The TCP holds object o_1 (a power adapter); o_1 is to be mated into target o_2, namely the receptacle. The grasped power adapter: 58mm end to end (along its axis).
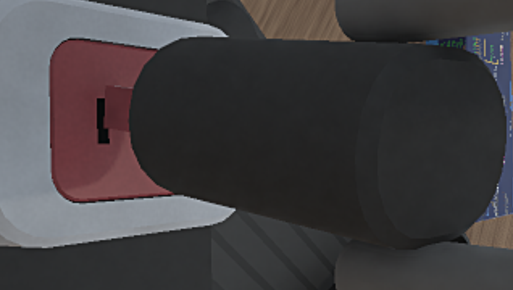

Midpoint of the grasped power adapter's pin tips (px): (146, 106)
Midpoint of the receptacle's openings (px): (136, 122)
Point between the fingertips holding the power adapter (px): (362, 140)
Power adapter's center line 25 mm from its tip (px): (250, 121)
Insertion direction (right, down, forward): [-0.89, 0.03, 0.46]
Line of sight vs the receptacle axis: 41°
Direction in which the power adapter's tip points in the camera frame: [-0.79, -0.11, 0.60]
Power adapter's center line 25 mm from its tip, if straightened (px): (272, 98)
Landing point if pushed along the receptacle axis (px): (136, 107)
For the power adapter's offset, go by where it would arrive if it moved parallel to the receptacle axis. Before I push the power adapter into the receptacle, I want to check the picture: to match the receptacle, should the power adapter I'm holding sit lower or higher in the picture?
lower
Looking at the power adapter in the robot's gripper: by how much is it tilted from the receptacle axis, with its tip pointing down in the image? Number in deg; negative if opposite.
-7
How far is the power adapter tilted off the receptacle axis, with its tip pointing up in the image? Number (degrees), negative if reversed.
7
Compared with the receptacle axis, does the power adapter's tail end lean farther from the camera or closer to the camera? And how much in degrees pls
10° closer
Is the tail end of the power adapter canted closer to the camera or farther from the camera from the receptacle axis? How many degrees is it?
10° closer
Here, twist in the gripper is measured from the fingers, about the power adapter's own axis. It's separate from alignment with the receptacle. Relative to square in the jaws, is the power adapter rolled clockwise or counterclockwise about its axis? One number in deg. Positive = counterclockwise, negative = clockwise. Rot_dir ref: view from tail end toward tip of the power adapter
2
